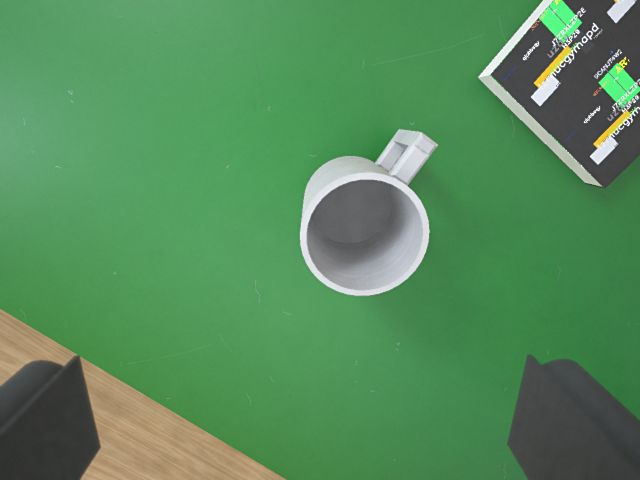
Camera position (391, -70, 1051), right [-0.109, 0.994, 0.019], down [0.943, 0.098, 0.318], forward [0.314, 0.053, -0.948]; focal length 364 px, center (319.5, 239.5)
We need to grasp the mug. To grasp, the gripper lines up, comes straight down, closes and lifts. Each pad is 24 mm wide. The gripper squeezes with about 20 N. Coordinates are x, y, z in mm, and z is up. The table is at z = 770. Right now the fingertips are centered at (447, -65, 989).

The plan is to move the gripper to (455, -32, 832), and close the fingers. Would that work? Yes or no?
Yes

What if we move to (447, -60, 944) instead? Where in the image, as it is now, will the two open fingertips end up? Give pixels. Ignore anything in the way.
(188, 300) and (458, 300)

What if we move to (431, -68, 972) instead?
(118, 293) and (486, 294)
